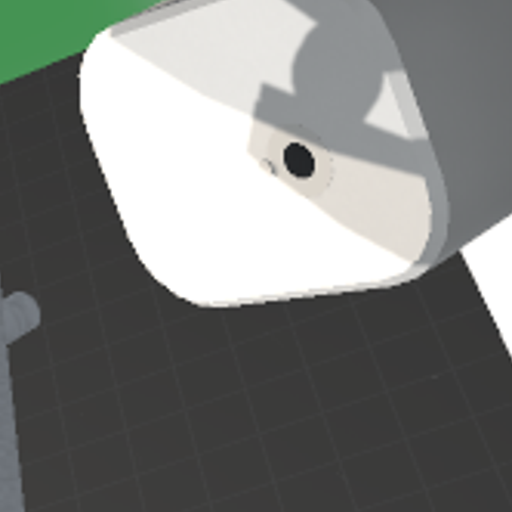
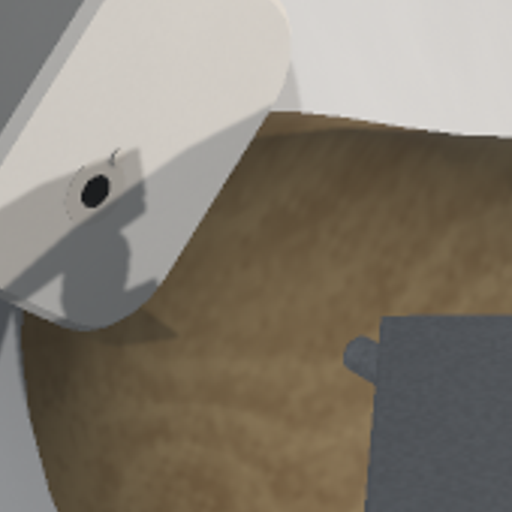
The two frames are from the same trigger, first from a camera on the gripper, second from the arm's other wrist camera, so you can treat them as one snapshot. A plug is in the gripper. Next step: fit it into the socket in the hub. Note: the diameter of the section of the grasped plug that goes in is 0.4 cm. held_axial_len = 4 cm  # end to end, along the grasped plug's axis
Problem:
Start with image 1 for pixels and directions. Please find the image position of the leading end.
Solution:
[29, 306]
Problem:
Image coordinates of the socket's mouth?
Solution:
[299, 160]
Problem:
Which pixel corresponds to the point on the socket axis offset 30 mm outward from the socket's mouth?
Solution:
[115, 266]
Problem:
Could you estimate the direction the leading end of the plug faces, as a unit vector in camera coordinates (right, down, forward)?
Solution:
[0.76, -0.45, 0.47]
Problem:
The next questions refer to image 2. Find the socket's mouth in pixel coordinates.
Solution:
[95, 191]
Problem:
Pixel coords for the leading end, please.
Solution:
[352, 350]
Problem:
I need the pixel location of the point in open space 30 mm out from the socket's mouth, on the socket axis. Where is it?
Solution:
[271, 304]
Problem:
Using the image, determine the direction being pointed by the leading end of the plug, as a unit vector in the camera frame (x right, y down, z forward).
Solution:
[-0.75, -0.43, 0.50]
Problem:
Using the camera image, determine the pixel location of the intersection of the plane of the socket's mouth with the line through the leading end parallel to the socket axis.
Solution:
[101, 189]
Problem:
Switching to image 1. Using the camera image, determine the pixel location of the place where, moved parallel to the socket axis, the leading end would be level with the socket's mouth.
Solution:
[293, 156]
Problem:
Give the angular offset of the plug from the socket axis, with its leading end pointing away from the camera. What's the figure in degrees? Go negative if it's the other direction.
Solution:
-2
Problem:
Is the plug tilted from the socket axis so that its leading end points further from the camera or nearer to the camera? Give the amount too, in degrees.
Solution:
2 deg nearer
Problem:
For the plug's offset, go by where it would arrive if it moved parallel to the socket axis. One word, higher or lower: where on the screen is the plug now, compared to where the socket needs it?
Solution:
higher
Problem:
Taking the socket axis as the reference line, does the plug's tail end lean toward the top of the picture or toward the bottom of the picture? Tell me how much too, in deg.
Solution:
2 deg down
